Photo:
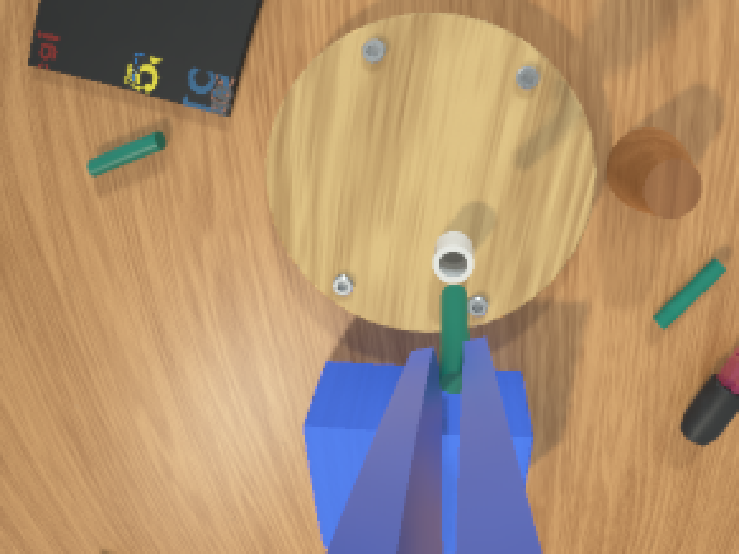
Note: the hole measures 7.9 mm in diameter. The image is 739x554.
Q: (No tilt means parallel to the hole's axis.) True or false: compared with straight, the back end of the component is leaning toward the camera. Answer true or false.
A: false
